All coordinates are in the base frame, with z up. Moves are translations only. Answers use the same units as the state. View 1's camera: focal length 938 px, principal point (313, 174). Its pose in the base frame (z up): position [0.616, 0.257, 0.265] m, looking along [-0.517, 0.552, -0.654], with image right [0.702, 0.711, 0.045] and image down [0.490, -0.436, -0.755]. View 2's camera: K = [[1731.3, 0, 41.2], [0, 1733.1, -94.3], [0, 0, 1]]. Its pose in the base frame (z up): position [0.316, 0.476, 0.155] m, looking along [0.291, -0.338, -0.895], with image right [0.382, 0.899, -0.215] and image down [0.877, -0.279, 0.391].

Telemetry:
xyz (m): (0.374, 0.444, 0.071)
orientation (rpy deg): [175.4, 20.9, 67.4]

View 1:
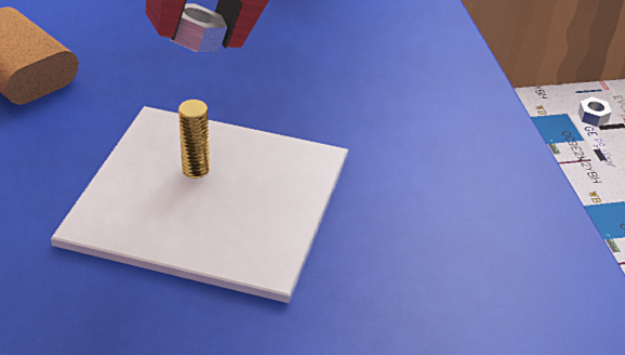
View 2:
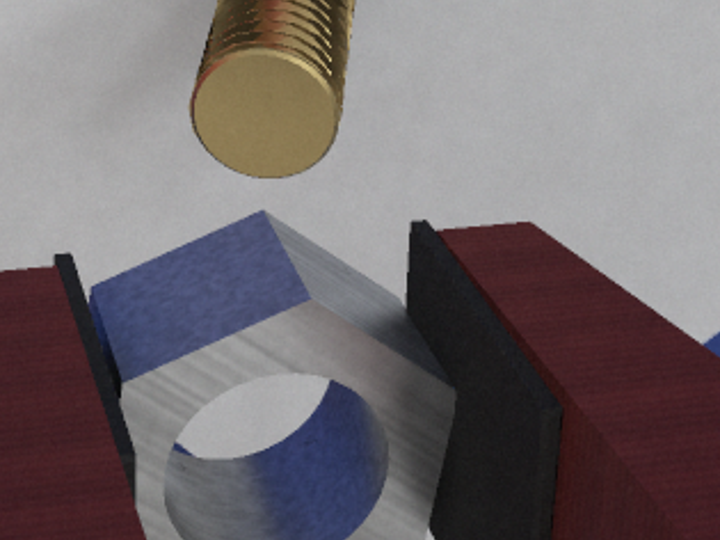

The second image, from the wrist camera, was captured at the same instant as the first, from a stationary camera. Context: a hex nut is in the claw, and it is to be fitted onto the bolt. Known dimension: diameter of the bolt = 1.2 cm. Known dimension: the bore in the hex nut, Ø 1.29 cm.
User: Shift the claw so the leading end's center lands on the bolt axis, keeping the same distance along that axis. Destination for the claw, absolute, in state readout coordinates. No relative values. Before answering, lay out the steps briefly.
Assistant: Now at (0.374, 0.444, 0.071)
Move by (0.000, -0.001, 0.000)
x: 0.374 + 0.000 = 0.374
y: 0.444 - 0.001 = 0.443
z: 0.071 + 0.000 = 0.071
=> (0.374, 0.443, 0.071)
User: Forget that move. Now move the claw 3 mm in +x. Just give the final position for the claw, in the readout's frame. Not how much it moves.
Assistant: (0.377, 0.444, 0.071)
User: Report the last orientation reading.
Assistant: [175.4, 20.9, 67.4]
